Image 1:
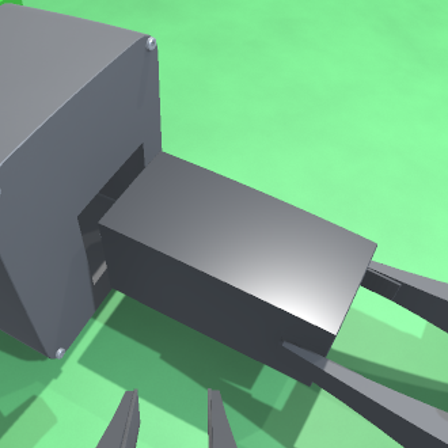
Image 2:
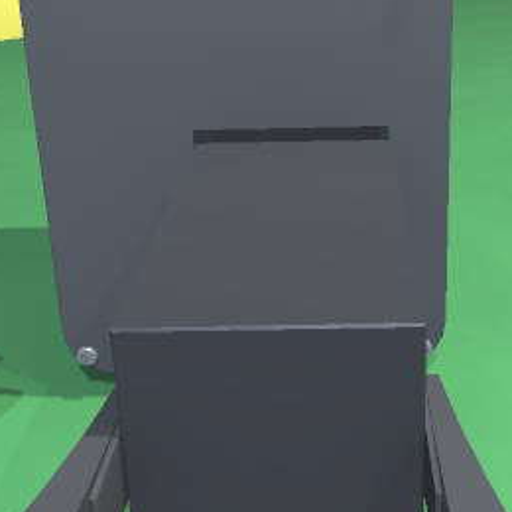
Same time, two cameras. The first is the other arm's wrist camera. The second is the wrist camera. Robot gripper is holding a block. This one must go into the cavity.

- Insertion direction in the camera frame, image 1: [-0.88, -0.42, 0.22]
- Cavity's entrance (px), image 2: (294, 220)

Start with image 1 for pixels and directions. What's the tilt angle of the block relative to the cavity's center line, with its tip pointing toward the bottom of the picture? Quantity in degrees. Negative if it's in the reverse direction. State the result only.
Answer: -1
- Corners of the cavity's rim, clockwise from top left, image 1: (143, 142), (148, 213), (93, 285), (77, 216)
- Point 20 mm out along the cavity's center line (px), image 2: (291, 252)
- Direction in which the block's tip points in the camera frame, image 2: [0.00, -0.36, 0.93]
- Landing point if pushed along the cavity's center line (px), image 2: (298, 220)
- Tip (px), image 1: (133, 220)
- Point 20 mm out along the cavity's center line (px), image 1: (160, 233)
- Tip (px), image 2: (297, 231)
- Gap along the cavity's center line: 7.2 mm
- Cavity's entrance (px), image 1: (117, 215)

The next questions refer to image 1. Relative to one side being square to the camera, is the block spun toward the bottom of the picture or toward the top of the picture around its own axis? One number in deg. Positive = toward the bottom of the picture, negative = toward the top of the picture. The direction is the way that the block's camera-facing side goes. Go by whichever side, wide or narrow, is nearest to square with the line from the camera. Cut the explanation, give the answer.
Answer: -33

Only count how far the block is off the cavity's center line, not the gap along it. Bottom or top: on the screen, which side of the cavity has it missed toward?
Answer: top

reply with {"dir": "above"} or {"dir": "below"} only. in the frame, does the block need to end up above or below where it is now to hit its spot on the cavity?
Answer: {"dir": "below"}
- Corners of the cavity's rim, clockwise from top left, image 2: (192, 130), (388, 125), (388, 304), (205, 308)
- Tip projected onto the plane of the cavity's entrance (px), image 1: (118, 213)

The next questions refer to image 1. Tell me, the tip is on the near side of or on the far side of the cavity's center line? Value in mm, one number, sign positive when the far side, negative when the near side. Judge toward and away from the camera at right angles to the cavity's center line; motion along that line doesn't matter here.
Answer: 0.5

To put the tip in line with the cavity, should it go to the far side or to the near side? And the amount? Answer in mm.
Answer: 0.5 mm to the near side
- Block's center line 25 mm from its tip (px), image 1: (188, 245)
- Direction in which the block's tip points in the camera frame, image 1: [-0.88, -0.43, 0.22]
